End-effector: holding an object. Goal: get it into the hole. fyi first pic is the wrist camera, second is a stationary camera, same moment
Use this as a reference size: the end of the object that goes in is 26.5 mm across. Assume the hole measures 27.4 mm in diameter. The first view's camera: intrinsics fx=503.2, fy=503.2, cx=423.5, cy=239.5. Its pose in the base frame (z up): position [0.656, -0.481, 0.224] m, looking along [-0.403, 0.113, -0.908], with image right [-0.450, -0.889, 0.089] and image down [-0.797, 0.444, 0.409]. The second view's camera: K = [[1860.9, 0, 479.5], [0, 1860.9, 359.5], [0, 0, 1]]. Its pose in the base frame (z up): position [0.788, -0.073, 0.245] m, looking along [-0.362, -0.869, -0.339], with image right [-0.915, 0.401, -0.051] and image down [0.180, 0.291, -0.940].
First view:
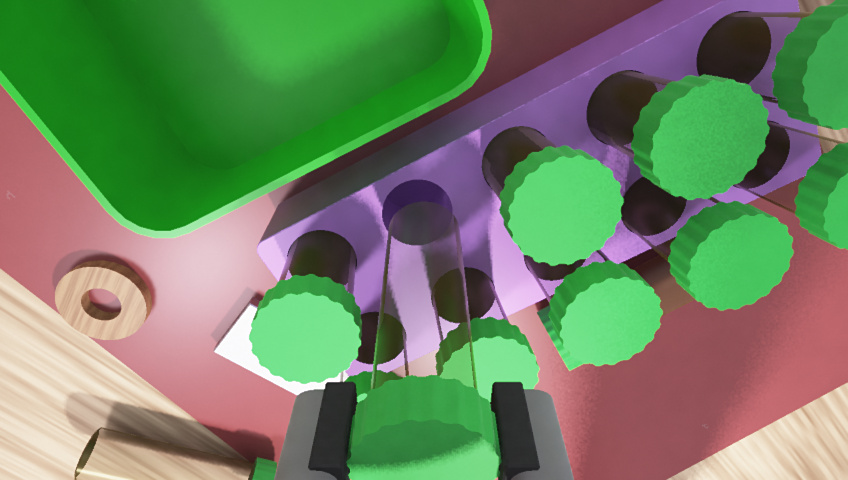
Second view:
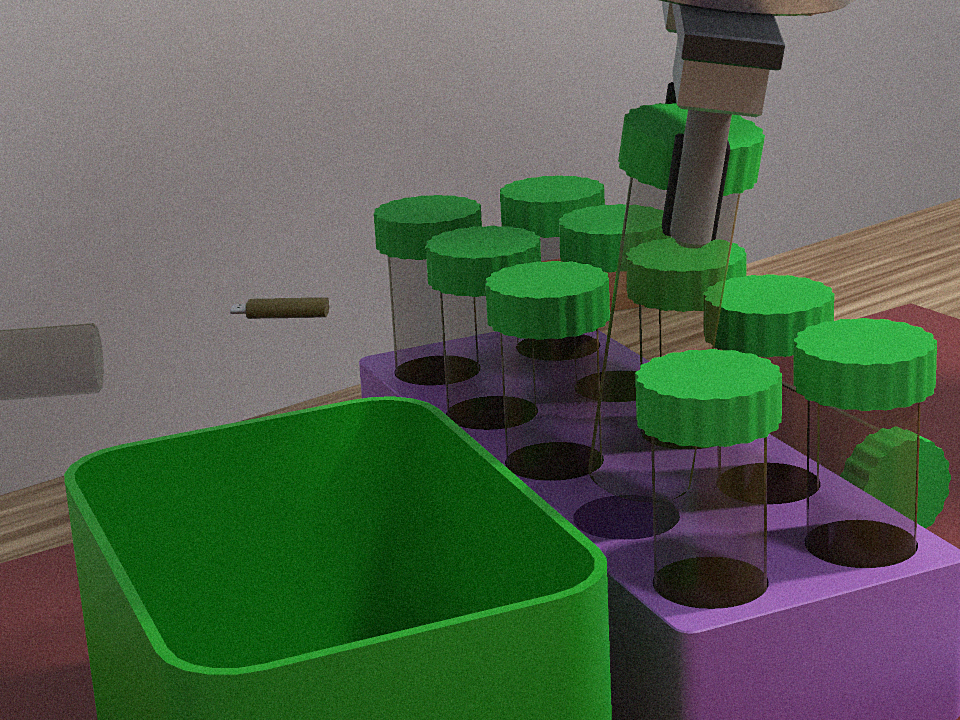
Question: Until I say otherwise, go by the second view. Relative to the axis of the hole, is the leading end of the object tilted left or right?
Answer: Left
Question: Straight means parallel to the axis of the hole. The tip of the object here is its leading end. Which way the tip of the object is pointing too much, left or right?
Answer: It points too much to the left.
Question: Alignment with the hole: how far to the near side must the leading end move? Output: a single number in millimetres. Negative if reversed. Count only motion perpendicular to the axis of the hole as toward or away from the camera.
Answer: 1.7
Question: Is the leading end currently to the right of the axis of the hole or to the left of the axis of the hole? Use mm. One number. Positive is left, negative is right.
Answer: -3.5
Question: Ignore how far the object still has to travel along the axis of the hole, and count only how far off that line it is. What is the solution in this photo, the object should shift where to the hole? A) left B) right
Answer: A
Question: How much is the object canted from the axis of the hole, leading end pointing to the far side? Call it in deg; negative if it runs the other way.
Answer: 5
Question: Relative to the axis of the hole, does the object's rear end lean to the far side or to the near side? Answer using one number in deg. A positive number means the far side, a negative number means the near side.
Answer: -5
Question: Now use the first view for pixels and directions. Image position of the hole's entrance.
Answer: (417, 213)
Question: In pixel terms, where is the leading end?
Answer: (424, 231)
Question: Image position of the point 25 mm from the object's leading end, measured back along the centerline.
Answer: (424, 272)
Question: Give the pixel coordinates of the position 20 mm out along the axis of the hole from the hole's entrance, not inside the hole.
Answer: (421, 234)
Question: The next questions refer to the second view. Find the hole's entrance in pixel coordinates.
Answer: (626, 516)
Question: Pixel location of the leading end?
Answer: (639, 479)
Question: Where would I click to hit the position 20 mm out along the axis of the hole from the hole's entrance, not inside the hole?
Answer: (624, 444)
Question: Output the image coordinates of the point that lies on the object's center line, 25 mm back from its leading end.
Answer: (652, 391)
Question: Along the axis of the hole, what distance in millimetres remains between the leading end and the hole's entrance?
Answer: 9.7 mm
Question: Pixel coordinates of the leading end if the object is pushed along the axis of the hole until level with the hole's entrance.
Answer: (639, 513)
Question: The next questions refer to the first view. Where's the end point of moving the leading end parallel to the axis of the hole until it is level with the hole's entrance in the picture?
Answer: (421, 221)
